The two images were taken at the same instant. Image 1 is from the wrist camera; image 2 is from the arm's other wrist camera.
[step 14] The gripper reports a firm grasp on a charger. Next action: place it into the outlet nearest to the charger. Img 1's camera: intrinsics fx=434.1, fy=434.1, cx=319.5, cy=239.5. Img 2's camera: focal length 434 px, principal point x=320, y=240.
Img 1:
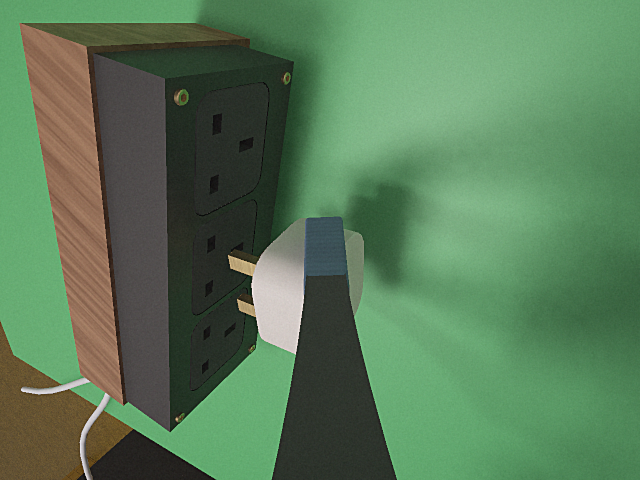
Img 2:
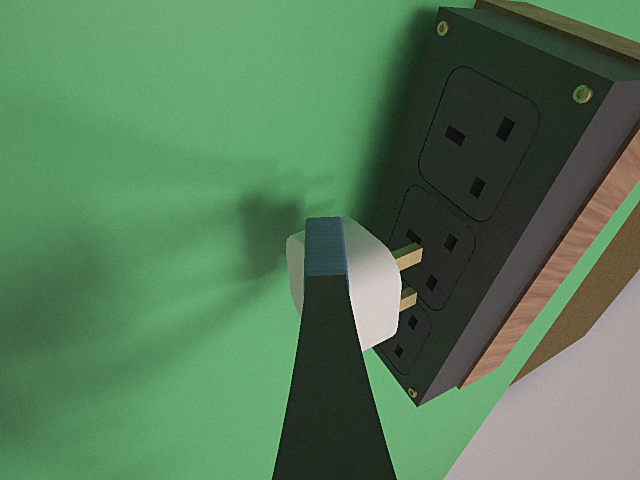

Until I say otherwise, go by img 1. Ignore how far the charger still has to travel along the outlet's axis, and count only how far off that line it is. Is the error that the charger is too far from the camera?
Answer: No
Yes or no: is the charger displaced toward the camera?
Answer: Yes
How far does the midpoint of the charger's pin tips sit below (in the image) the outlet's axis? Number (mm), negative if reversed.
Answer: -1.1
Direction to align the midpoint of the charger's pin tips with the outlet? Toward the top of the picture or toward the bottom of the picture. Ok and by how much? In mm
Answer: down, 1.1 mm
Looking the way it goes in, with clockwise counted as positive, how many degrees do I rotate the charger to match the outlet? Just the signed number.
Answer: +9
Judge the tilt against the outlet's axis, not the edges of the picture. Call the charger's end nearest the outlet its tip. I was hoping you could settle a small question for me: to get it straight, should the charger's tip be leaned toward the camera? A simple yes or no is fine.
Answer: Yes
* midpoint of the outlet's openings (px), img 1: x=225, y=257
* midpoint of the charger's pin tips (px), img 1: x=250, y=266
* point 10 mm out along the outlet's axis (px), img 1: x=244, y=266
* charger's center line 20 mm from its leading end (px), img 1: x=292, y=281
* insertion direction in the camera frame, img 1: [-0.86, -0.39, 0.34]
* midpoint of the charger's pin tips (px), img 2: x=400, y=261
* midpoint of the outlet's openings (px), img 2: x=425, y=248
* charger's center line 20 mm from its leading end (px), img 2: x=359, y=279
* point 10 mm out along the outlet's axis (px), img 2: x=407, y=254
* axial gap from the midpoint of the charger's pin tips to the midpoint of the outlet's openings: 13.2 mm
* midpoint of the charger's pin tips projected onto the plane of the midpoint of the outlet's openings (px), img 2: x=424, y=253
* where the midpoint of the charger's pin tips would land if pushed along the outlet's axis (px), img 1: x=224, y=253
